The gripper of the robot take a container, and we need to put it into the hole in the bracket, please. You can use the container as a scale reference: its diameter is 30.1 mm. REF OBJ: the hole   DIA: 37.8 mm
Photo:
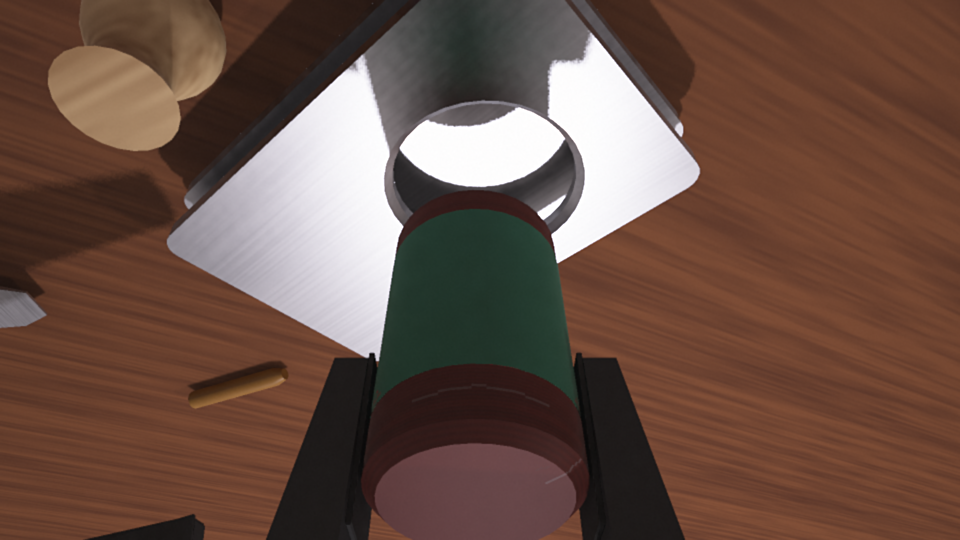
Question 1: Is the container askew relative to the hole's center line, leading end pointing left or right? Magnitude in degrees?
right, 1 degree
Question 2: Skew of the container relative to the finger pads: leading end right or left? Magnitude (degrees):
0 degrees
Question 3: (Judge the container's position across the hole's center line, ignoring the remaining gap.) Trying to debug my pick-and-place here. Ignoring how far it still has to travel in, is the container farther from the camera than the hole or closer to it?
Farther
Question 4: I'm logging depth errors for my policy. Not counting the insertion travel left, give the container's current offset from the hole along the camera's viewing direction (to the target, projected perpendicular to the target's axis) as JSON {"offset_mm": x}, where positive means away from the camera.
{"offset_mm": 2}
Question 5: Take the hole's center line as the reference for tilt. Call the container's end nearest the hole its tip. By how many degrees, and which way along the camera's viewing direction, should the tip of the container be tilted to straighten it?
8° toward the camera
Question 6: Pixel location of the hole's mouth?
(484, 187)
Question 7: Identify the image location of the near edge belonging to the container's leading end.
(472, 193)
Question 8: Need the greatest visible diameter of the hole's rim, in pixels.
185 px
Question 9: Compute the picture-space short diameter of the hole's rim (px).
142 px
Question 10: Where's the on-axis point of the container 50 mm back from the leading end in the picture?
(475, 482)
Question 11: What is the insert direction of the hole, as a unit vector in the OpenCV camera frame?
[-0.02, -0.75, 0.66]
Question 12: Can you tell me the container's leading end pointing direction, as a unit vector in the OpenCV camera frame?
[0.00, -0.65, 0.76]
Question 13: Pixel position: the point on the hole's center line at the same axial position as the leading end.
(487, 241)
